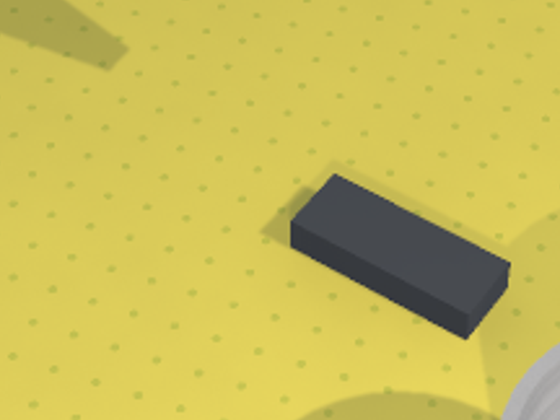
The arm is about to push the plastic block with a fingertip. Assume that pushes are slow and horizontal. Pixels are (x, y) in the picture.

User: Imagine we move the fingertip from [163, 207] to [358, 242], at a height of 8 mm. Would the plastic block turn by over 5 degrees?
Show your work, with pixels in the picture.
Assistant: In the picture, it goes mostly right.
The center of mass is at [398, 254].
The push's line passes through the center of mass.
Pushing right, through the center of mass, slides it with almost no turn.
Answer: No.
